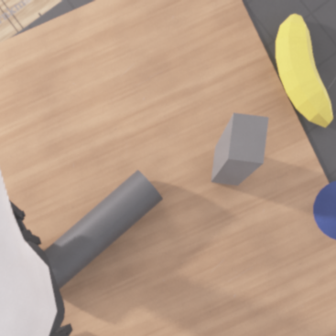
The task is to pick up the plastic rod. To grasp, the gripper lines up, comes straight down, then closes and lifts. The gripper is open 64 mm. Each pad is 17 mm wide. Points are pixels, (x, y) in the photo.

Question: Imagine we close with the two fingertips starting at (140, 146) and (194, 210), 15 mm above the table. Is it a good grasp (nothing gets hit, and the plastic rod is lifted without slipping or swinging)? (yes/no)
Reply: no
